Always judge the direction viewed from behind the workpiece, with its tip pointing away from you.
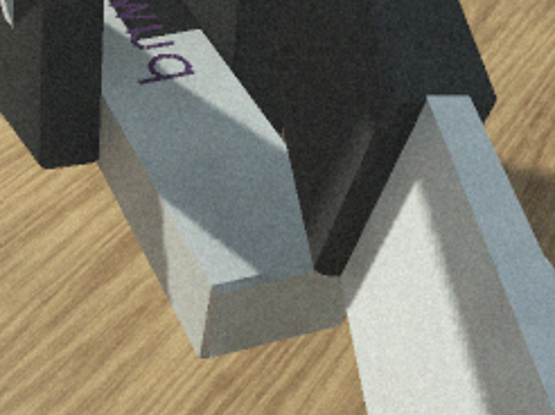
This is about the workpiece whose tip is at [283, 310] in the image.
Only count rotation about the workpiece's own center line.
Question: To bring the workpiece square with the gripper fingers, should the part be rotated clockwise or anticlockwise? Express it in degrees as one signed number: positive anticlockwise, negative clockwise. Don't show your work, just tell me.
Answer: +5
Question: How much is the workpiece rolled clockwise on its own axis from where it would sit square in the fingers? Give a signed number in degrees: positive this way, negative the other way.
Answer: +5
